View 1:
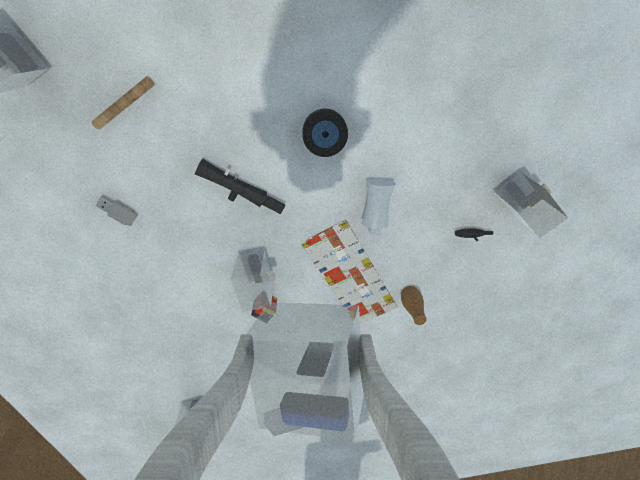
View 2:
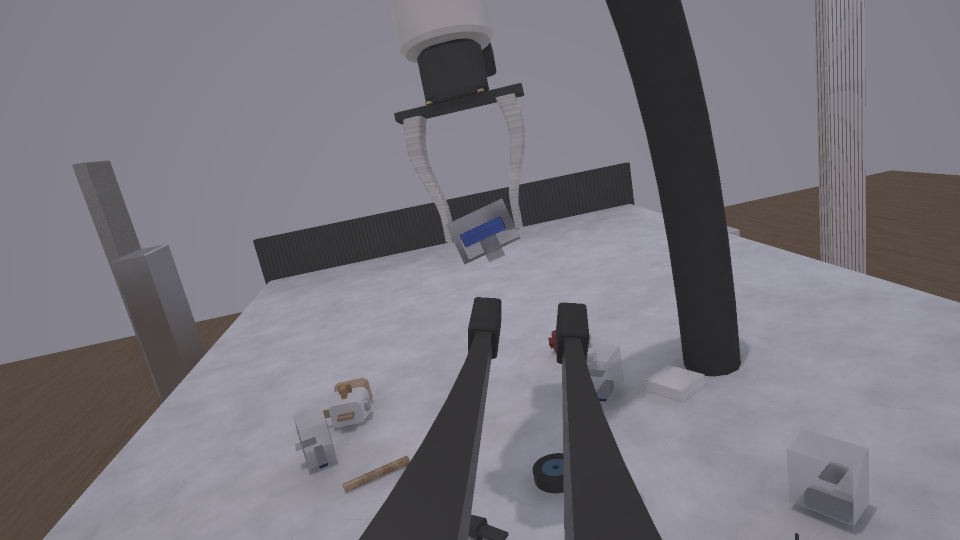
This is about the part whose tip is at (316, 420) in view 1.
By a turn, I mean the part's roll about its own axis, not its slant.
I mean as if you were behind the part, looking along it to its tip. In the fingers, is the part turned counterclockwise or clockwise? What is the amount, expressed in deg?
13.7° clockwise
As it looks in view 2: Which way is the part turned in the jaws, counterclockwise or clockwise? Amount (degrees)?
13.7° counterclockwise
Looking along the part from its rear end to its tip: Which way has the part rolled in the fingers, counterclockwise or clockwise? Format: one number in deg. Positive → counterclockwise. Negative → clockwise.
-13.7
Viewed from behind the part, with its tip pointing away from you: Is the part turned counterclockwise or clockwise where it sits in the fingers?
clockwise
